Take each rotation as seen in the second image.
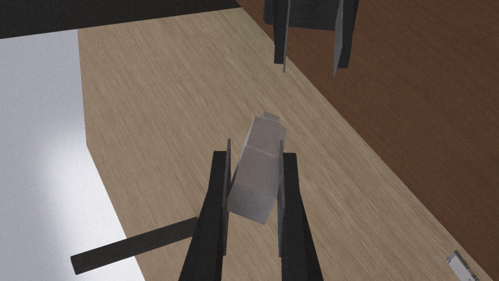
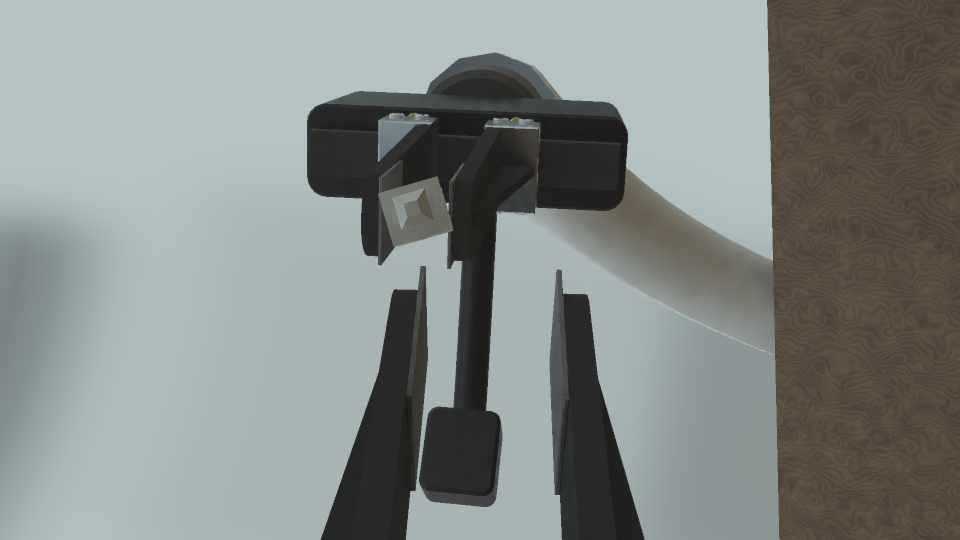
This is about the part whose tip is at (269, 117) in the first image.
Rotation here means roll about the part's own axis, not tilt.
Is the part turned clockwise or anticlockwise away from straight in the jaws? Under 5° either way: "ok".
Anticlockwise
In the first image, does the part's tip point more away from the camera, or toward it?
Away
